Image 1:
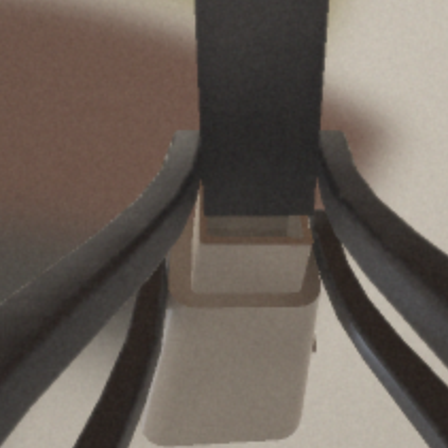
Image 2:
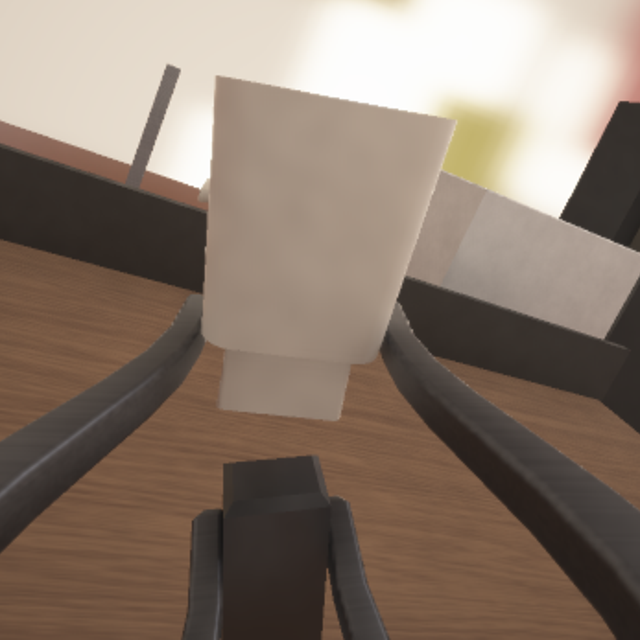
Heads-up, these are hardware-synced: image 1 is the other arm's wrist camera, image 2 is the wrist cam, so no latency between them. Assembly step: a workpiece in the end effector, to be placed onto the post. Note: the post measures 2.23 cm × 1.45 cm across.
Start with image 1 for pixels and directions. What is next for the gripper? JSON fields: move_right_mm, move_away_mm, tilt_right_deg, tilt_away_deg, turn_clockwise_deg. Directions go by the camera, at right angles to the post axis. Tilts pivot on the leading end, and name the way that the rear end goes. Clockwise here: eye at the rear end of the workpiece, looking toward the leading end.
{"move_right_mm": 1.2, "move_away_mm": -10.0, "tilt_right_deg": 8, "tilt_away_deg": 0, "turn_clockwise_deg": -5}
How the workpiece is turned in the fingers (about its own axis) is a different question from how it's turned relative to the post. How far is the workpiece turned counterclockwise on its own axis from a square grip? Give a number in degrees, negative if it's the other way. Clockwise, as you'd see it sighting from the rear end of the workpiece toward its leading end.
4
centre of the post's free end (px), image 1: (259, 196)
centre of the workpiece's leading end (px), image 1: (254, 212)
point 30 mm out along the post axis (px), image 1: (257, 291)
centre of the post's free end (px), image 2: (275, 476)
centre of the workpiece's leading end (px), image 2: (277, 389)
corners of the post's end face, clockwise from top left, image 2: (232, 462), (311, 455), (320, 491), (233, 501)
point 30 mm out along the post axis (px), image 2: (279, 353)
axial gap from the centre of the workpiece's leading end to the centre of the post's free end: 1.47 cm
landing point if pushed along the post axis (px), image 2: (275, 443)
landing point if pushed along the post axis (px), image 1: (254, 164)
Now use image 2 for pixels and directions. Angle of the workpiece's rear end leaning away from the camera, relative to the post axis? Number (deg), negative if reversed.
1
